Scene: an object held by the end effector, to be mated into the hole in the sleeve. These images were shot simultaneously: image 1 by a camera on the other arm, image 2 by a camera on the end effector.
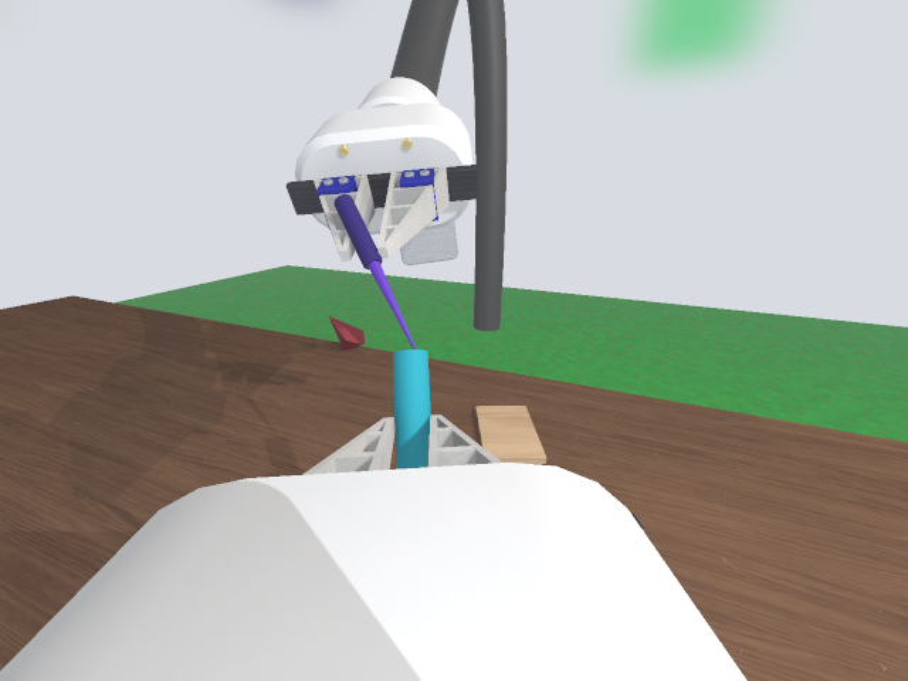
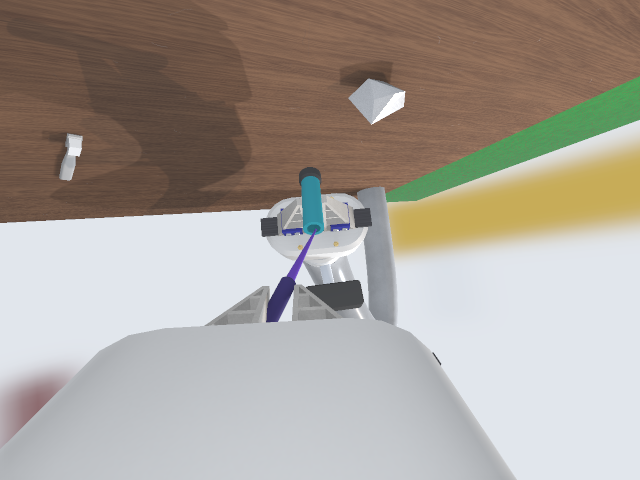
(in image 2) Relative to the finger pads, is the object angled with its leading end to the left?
no

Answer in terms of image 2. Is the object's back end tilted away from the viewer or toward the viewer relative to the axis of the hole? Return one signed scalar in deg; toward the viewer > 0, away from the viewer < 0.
8

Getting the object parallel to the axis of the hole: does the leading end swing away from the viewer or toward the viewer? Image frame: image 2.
toward

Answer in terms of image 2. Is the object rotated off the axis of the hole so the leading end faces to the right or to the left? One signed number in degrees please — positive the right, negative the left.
23

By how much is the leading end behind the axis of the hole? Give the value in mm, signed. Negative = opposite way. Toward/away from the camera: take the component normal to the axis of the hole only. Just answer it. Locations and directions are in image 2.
-1.5

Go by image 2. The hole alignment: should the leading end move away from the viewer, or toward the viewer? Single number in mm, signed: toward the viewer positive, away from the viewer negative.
-1.5
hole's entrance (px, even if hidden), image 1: (410, 352)
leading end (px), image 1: (414, 348)
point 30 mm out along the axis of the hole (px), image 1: (408, 280)
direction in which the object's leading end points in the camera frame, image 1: [0.44, 0.85, -0.29]
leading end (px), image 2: (316, 229)
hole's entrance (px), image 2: (313, 228)
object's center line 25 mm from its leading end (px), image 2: (301, 257)
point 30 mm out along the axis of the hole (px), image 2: (316, 268)
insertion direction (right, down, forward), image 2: [-0.07, -0.80, 0.59]
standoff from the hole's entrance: 1.7 mm
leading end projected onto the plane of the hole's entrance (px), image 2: (315, 227)
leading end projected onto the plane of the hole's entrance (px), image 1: (414, 352)

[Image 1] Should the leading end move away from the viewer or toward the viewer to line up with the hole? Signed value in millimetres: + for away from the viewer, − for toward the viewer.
-1.3
